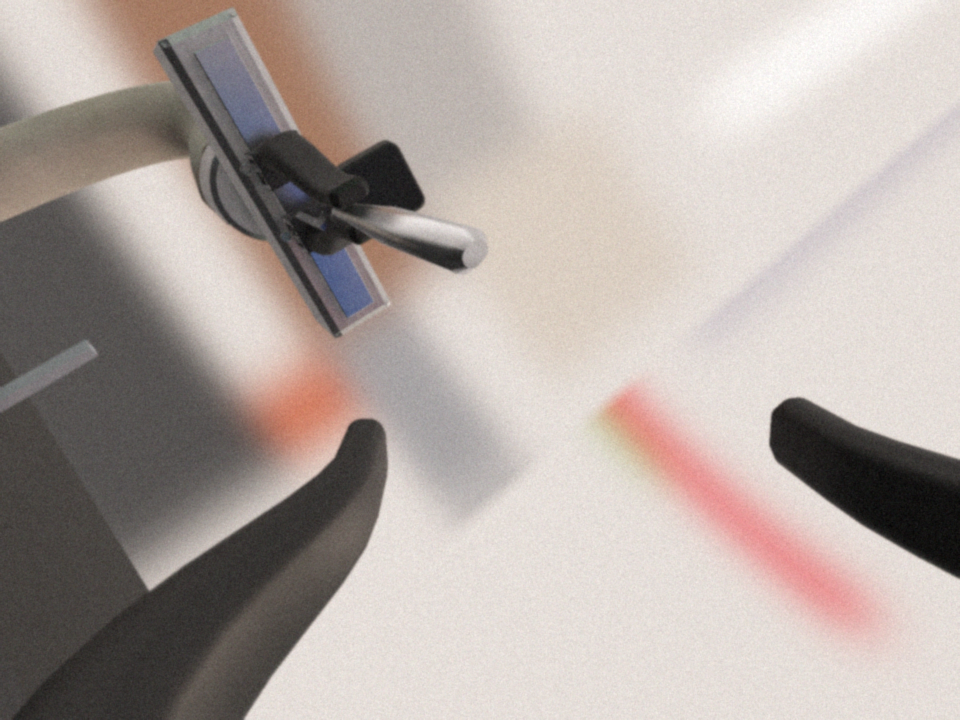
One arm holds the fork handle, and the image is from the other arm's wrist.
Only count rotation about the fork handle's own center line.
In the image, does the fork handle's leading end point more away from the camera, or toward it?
Toward
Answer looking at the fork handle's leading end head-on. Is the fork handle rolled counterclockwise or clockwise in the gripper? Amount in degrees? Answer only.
20° counterclockwise
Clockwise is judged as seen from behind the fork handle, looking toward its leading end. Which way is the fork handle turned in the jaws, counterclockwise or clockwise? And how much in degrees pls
20° clockwise
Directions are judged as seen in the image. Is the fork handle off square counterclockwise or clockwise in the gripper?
Counterclockwise
